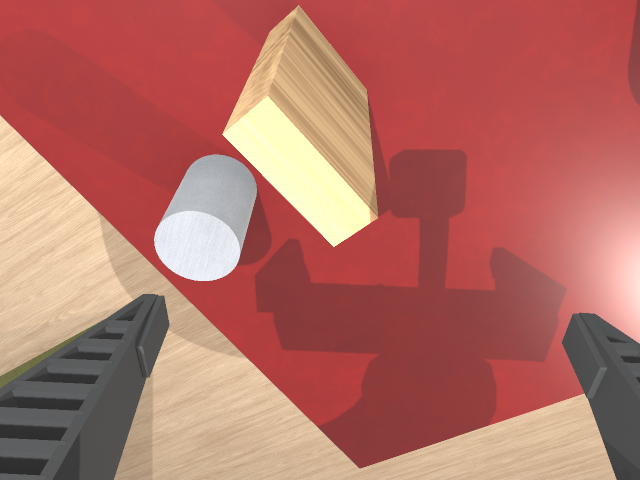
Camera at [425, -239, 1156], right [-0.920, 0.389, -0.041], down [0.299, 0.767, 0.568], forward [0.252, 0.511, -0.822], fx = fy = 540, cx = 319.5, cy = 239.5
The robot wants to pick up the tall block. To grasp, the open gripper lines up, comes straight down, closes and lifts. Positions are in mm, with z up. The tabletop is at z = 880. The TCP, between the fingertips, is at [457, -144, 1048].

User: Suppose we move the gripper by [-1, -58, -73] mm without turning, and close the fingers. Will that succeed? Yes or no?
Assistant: No

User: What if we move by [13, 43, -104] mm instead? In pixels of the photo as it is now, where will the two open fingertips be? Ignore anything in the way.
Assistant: [252, 232] and [478, 241]

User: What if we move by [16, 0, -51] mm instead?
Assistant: [169, 224] and [472, 236]

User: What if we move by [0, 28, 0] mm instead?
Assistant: [217, 375] and [581, 392]
